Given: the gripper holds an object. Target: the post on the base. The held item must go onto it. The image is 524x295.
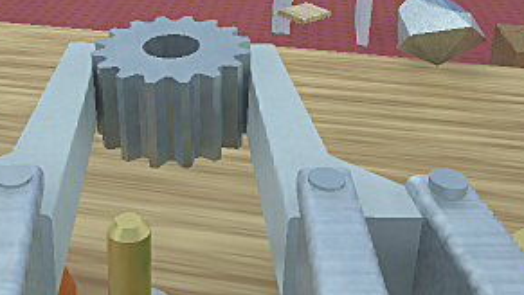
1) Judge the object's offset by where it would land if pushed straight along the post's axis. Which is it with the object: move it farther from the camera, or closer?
Move it farther from the camera, 6.1 mm.
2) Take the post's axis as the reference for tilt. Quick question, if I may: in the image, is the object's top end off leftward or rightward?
It is off 2.5° leftward.
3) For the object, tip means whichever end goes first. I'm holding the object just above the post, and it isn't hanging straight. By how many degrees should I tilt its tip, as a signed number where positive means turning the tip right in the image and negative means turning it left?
-2.5°
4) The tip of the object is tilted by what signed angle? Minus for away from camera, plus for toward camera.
-1.9°
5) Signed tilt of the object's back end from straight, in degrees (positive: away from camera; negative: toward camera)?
-1.9°
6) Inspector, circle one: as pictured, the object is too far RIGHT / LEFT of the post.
Right
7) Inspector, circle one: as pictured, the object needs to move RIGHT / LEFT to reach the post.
Left
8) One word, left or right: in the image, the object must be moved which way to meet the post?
left
